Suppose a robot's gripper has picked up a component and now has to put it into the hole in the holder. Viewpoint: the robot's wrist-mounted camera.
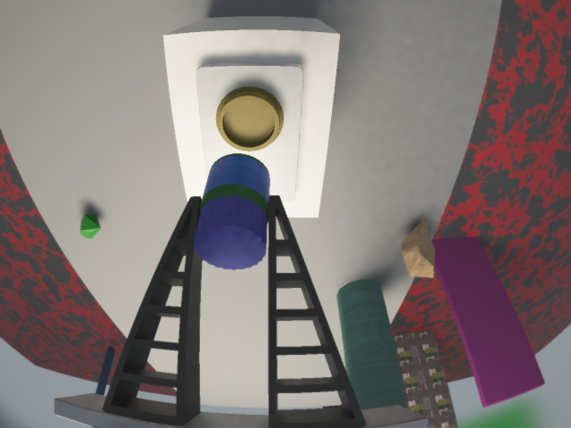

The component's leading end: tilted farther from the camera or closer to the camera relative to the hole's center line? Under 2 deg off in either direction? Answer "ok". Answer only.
closer

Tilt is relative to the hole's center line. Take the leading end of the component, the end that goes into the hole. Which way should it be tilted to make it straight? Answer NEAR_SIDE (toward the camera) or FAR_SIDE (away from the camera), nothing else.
FAR_SIDE

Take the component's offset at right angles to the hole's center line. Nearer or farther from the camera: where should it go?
nearer

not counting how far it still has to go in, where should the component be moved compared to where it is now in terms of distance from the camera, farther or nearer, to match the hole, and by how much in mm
nearer, 2 mm

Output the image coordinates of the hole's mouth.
(248, 124)

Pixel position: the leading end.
(239, 175)

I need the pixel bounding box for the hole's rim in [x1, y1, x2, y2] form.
[222, 100, 274, 147]

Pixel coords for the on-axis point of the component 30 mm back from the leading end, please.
(231, 234)

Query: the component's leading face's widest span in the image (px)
50 px

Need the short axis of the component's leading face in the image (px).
39 px

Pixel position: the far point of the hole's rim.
(243, 147)

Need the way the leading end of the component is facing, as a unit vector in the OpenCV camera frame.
[-0.02, -0.71, 0.70]

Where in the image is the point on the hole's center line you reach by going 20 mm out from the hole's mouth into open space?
(244, 142)

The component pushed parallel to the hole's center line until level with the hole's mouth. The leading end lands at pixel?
(249, 127)

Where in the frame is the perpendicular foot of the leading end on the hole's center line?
(239, 171)
